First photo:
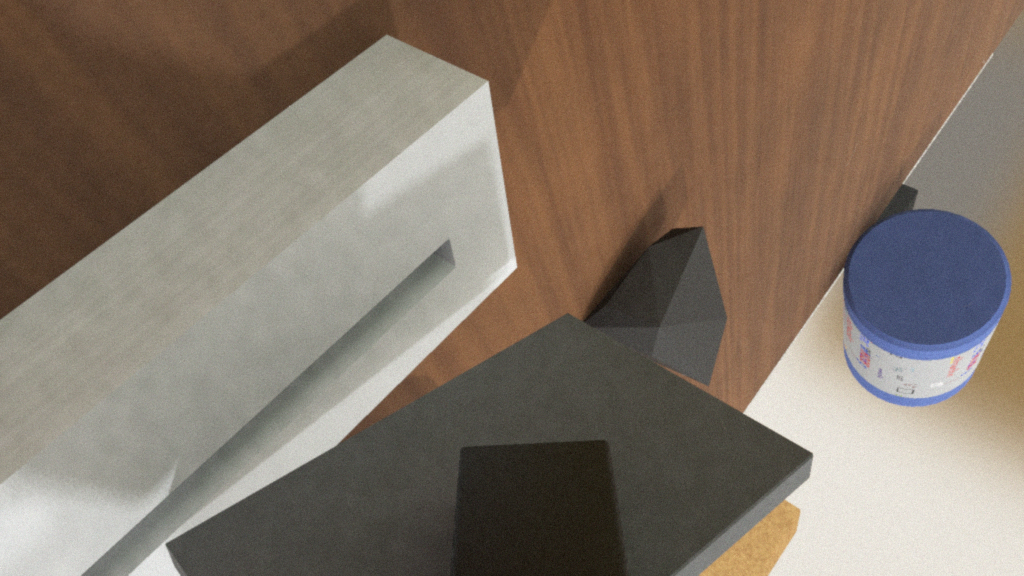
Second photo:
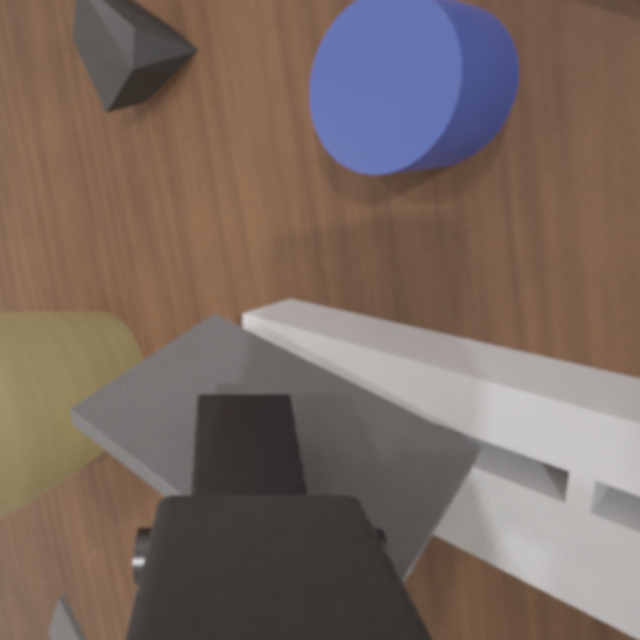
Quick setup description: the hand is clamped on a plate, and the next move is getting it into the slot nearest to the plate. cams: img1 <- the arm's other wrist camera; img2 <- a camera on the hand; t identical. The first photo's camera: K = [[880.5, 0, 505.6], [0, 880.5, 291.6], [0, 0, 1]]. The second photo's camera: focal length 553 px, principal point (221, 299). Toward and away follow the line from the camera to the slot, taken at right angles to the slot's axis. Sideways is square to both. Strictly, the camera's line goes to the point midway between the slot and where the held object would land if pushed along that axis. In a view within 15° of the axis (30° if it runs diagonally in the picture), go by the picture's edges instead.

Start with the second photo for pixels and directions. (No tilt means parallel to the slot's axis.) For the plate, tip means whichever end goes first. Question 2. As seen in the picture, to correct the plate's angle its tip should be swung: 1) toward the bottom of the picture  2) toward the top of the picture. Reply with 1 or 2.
1

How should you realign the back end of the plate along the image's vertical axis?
Tilt it up

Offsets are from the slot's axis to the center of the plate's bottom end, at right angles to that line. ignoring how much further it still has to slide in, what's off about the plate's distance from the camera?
it's too far

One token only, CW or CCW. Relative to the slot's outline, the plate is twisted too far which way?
CW

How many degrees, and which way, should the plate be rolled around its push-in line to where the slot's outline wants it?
14° counterclockwise.

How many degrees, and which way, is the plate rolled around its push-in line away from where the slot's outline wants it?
14° clockwise.

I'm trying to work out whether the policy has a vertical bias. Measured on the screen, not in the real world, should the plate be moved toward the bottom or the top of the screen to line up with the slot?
Bottom

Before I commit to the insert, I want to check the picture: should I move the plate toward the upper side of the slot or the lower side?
Move it toward the lower side in the picture.

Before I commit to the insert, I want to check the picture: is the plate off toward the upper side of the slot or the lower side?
It's off toward the upper side in the picture.
